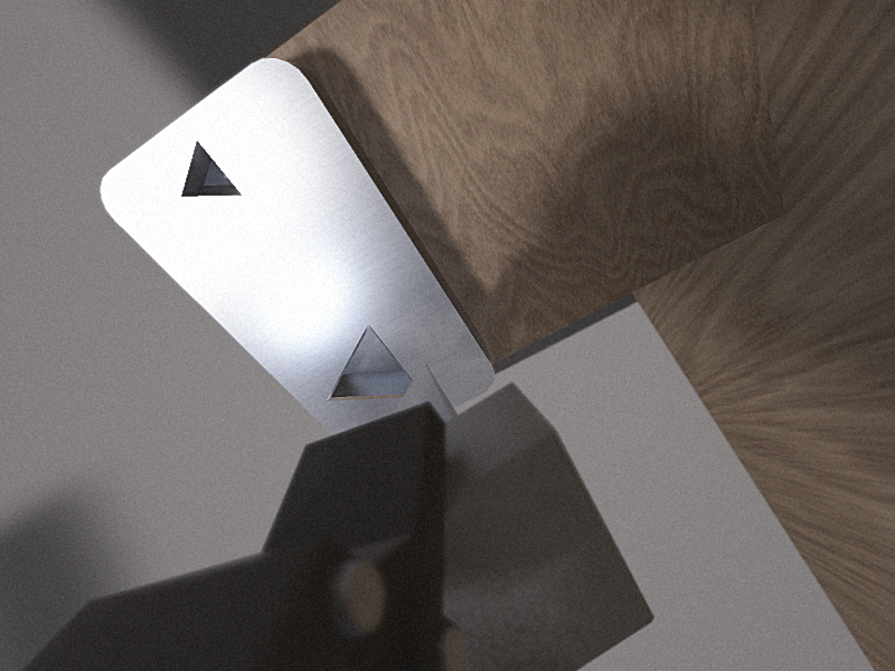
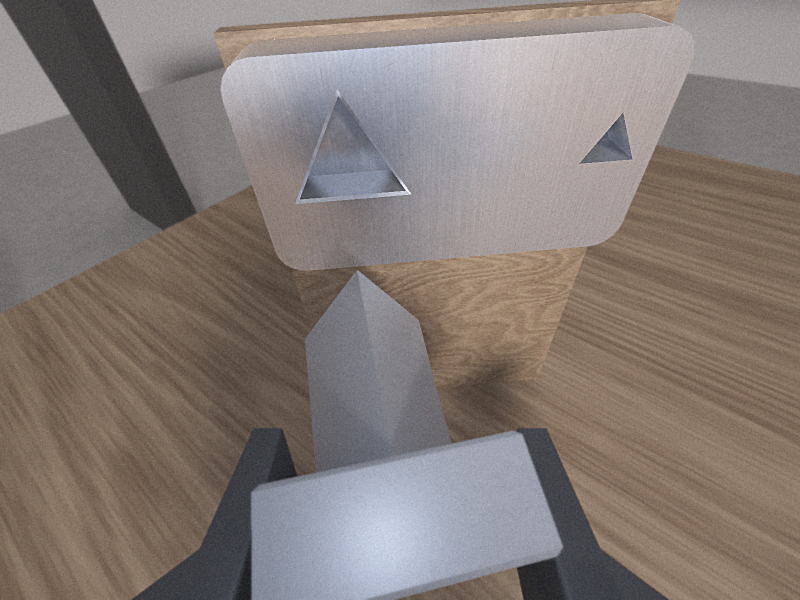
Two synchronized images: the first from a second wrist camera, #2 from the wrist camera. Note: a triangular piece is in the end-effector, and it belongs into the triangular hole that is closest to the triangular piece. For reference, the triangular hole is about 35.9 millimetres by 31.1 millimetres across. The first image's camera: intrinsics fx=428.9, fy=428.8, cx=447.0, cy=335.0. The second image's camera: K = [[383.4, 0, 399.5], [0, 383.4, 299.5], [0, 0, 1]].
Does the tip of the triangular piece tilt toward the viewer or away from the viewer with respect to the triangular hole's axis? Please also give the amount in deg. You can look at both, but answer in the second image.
toward, 12.0 deg
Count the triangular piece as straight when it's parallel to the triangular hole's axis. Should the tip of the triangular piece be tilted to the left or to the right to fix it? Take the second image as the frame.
The tip should be tilted to the right.
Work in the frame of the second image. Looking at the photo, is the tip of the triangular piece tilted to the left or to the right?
To the left.
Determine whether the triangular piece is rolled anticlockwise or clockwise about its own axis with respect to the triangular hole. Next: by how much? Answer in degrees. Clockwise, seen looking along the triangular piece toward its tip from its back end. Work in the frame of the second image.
clockwise, 3.0 deg
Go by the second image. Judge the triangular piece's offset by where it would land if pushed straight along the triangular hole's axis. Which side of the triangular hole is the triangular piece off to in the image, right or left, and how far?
Right, 4.0 mm
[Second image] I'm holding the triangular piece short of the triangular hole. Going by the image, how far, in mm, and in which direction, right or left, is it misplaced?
4.0 mm, right
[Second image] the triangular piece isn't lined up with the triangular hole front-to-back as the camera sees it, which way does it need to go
forward, toward the camera
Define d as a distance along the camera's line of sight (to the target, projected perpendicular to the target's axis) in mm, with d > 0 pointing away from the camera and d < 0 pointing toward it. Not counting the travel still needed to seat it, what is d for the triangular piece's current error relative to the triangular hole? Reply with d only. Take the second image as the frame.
21.2
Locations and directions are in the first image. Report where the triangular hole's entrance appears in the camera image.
[373, 375]
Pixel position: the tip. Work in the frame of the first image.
[424, 425]
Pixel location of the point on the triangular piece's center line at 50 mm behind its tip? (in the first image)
[469, 561]
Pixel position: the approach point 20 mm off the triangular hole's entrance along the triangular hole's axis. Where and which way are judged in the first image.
[370, 409]
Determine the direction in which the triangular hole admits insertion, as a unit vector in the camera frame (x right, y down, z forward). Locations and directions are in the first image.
[-0.08, -0.50, 0.86]
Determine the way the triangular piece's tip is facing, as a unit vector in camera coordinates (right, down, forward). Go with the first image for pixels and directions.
[-0.22, -0.29, 0.93]
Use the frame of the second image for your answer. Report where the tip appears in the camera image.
[361, 312]
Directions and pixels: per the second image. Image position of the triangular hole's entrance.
[348, 167]
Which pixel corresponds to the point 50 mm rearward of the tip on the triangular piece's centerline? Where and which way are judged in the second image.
[397, 514]
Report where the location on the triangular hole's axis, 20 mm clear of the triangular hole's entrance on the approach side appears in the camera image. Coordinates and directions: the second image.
[347, 200]
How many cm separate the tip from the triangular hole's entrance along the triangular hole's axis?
4.29 cm
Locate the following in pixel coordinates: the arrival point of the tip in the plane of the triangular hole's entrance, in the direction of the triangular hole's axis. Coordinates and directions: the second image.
[360, 224]
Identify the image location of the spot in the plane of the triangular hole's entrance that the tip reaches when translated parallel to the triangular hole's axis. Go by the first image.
[419, 347]
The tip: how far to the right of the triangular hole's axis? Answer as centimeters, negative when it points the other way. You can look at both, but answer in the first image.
1.70
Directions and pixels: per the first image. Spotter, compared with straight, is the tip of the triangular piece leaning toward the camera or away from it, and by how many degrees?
Away from the camera, 13.0°
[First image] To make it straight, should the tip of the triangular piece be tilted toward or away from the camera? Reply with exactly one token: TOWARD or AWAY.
TOWARD
